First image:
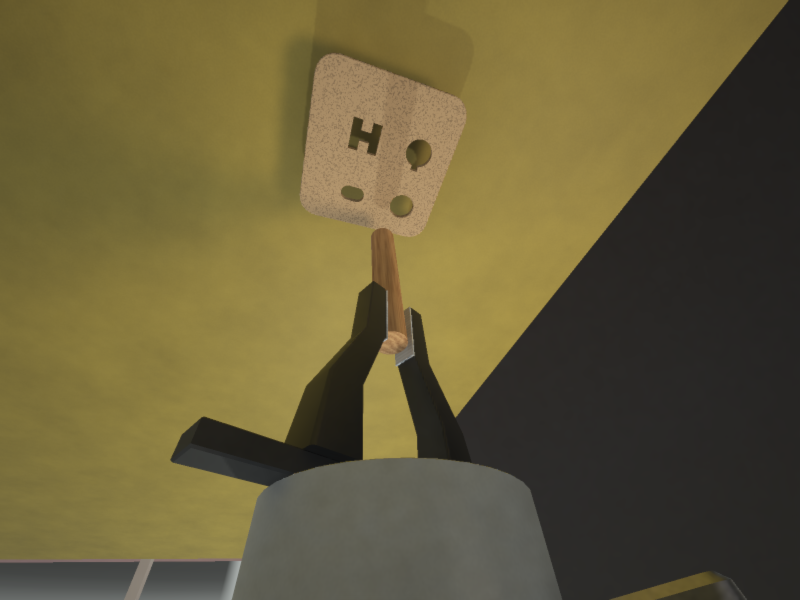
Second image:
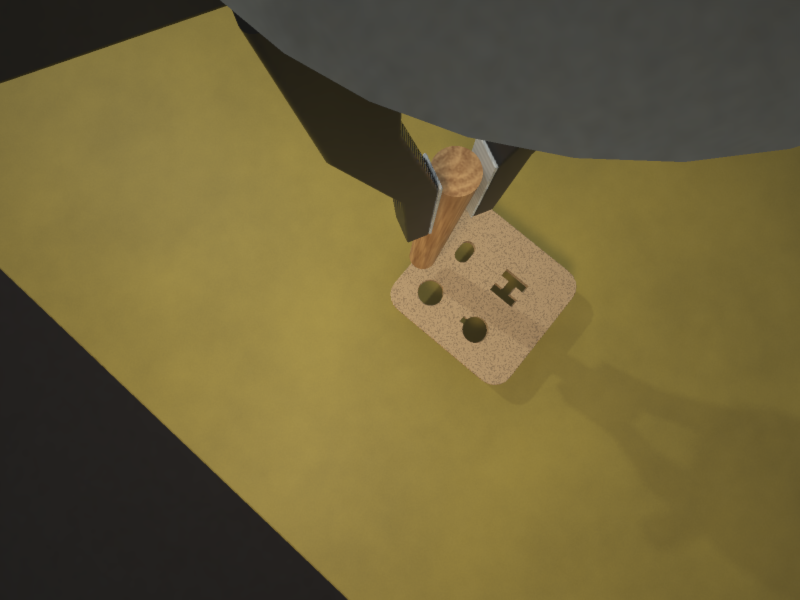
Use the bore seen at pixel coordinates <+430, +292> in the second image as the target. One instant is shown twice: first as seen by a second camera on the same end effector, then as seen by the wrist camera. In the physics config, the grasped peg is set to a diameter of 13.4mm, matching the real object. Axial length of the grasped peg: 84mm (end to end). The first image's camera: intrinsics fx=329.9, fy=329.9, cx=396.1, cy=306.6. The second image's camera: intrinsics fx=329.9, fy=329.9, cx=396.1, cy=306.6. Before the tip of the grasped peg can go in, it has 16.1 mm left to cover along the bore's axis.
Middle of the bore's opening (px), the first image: [401, 206]
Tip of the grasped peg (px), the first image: [382, 238]
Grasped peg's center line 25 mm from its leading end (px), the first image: [384, 261]
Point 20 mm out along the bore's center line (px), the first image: [404, 222]
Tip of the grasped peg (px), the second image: [422, 256]
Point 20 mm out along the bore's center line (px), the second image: [435, 286]
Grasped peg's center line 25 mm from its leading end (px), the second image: [428, 241]
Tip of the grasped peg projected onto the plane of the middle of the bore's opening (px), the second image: [419, 263]
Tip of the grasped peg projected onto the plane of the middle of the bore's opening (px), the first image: [381, 225]
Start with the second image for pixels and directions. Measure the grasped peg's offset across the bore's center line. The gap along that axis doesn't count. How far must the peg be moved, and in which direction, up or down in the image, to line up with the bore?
16.2 mm down
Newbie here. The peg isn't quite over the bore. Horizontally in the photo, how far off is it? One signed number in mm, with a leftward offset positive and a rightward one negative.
+5.9 mm
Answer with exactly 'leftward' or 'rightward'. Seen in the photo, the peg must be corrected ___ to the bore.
rightward
